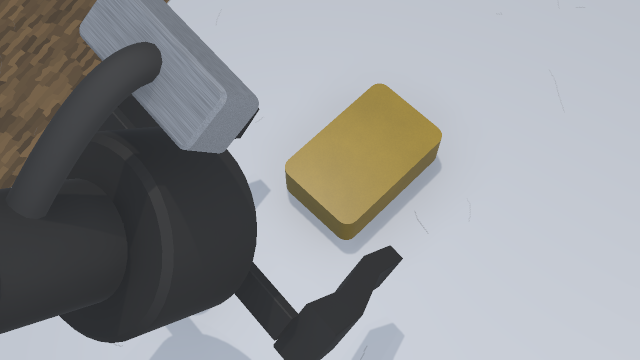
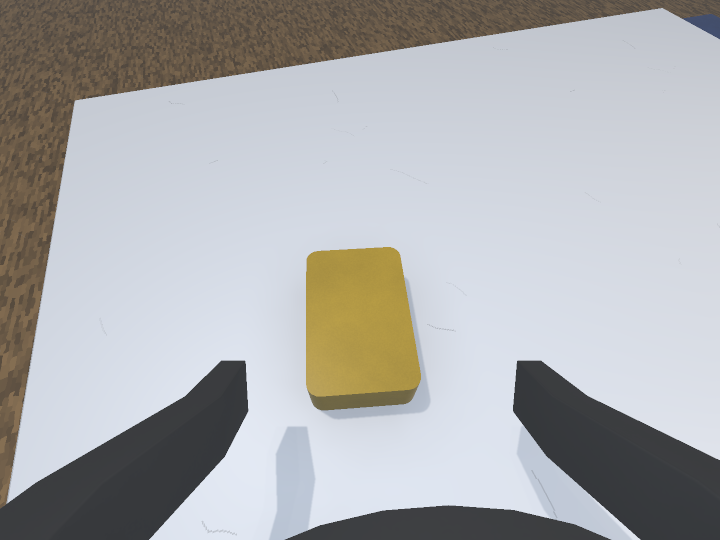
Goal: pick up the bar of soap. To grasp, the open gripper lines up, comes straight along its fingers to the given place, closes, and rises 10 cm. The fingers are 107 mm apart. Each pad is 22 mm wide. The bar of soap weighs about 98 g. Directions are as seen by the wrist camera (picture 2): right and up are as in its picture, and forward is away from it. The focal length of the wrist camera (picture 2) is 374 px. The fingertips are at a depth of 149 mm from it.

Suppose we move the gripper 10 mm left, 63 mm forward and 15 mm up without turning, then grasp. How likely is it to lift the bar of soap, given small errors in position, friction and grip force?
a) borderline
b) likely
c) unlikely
b

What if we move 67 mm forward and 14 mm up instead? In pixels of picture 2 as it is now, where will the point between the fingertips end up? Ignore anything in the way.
(374, 326)

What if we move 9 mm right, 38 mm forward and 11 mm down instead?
(394, 384)

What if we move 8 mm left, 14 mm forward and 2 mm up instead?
(361, 372)

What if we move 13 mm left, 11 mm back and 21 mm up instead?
(349, 339)

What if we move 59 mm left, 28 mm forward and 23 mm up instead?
(253, 320)

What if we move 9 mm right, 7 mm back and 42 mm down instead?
(405, 502)

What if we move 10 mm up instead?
(381, 360)
